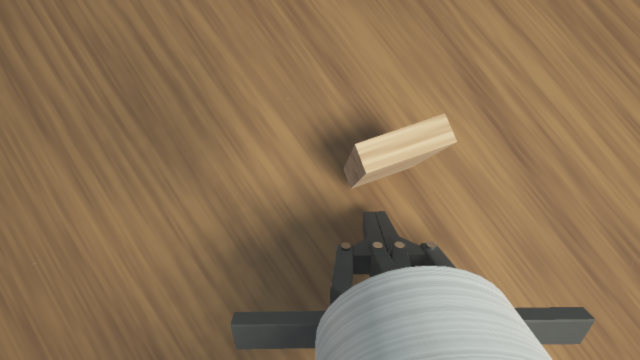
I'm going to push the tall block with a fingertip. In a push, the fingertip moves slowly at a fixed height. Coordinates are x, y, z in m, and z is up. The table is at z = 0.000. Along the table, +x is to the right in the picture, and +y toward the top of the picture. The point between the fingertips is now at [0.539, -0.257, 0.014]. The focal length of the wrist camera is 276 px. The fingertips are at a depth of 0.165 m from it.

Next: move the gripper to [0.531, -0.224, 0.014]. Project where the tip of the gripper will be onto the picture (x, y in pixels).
[358, 164]

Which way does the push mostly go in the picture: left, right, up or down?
up

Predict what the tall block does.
It slides, and turns clockwise by about 35° (seen from above).

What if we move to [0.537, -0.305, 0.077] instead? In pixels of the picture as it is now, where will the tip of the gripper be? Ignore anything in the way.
[406, 358]

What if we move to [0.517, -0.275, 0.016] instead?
[337, 251]

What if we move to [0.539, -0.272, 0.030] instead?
[380, 249]
